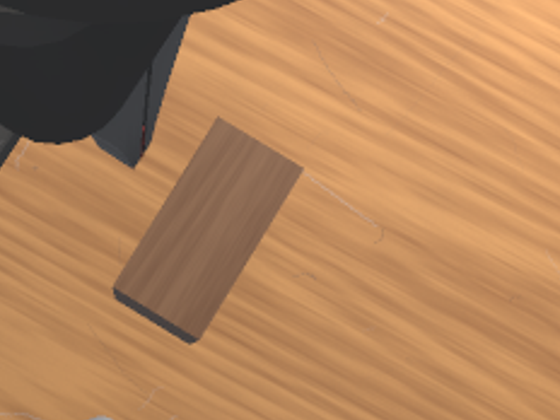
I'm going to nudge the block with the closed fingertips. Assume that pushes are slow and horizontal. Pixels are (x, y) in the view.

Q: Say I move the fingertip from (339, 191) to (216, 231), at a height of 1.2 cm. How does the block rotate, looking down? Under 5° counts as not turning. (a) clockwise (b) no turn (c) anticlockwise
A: c
